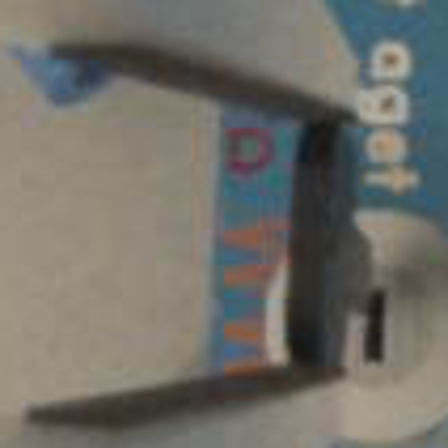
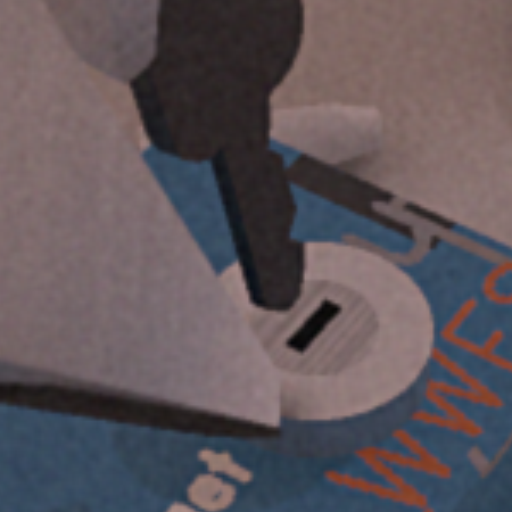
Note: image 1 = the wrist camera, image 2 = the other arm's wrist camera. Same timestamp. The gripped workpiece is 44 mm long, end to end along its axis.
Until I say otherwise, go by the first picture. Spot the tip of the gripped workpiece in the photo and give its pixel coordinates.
(362, 283)
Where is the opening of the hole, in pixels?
(374, 325)
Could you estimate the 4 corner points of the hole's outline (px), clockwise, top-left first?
(366, 288), (386, 289), (383, 362), (363, 361)
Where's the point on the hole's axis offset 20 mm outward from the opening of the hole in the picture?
(331, 334)
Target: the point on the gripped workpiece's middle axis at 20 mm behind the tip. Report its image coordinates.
(342, 265)
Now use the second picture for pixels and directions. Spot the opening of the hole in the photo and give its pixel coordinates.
(314, 326)
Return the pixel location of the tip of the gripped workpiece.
(286, 300)
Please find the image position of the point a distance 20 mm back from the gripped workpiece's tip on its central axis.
(248, 154)
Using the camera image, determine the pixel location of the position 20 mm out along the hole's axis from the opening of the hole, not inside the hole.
(315, 186)
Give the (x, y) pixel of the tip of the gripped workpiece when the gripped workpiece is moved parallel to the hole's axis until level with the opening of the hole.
(287, 353)
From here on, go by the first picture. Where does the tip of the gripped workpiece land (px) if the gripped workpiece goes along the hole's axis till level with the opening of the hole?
(378, 282)
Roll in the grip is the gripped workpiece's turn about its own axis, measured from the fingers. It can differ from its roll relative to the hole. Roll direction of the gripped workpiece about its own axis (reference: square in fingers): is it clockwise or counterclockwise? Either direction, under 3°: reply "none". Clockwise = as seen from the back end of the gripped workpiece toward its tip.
none
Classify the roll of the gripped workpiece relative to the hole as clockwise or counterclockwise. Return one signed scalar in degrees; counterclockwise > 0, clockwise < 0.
0.0
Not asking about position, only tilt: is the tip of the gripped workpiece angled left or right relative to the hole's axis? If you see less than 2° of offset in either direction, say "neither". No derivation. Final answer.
Left
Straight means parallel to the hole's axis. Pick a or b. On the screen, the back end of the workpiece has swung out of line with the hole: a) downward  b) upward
b
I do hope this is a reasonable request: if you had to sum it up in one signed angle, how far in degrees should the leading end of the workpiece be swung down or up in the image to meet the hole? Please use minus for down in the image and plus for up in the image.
+5.7°
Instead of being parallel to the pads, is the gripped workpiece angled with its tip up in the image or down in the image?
Down
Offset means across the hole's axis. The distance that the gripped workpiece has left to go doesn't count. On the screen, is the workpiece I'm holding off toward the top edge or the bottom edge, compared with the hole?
top
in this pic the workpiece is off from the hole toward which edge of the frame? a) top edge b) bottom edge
a
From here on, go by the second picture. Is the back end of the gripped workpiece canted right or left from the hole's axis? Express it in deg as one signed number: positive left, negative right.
9.3
